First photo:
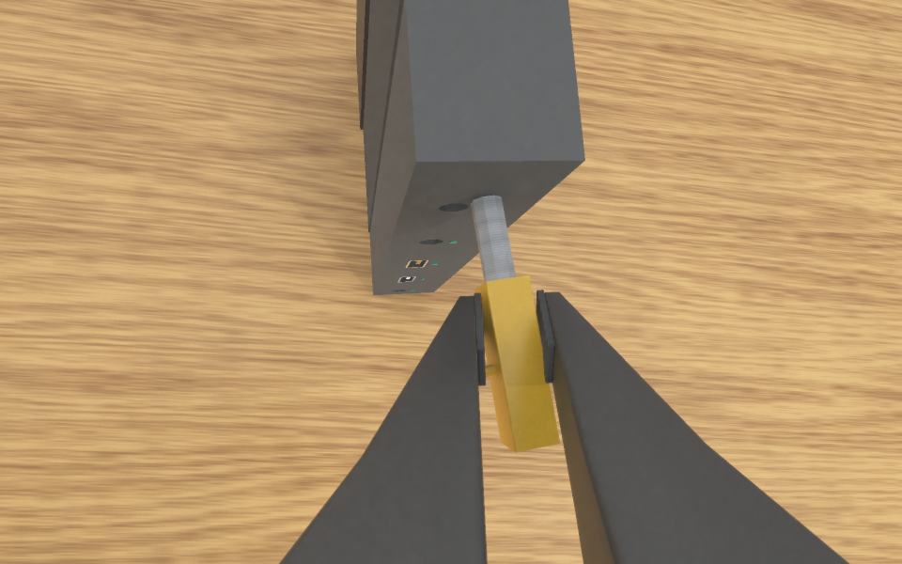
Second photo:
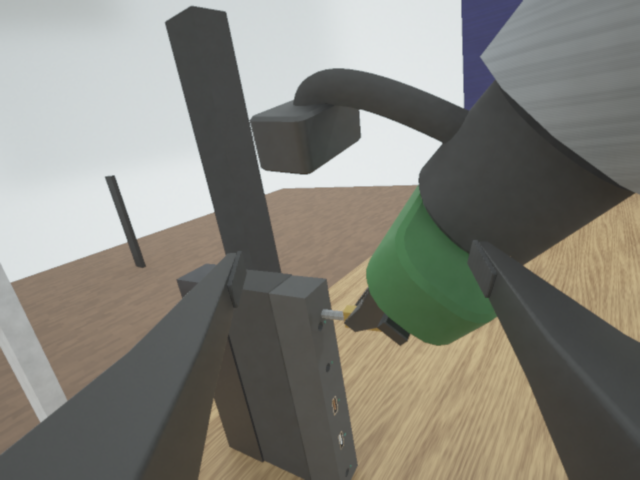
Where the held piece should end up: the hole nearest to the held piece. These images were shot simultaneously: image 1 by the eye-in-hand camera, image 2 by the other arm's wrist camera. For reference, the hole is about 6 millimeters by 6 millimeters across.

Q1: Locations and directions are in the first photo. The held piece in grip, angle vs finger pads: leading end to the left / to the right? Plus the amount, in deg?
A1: left, 7.1°
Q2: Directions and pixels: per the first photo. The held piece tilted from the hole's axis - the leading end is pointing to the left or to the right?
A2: left
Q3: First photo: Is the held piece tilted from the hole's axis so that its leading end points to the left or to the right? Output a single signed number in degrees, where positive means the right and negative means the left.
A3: -5.4
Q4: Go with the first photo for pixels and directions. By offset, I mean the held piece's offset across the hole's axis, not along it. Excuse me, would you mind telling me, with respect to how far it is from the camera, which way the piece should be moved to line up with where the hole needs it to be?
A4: Farther from the camera
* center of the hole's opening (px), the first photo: [453, 207]
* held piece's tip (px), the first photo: [485, 199]
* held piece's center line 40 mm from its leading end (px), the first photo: [522, 405]
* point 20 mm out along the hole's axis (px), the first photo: [461, 304]
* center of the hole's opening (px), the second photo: [320, 326]
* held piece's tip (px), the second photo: [323, 313]
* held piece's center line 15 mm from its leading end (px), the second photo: [344, 316]
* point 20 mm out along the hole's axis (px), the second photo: [347, 331]
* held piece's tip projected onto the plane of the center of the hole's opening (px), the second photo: [322, 313]
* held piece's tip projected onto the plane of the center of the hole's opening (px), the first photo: [485, 197]
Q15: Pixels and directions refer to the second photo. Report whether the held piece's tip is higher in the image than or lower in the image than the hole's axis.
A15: higher
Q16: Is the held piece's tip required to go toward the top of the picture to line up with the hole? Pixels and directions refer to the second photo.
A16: no
